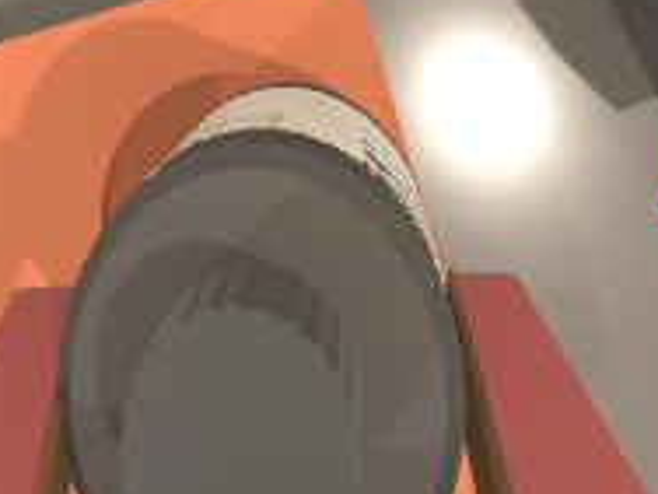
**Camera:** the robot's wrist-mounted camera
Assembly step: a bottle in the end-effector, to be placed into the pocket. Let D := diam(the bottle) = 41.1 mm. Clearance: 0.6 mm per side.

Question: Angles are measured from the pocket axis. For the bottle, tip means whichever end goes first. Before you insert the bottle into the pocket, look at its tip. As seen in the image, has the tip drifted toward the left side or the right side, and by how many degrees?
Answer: The right side, 6.2 degrees
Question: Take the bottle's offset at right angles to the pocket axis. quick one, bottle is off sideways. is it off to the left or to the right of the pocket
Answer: to the right
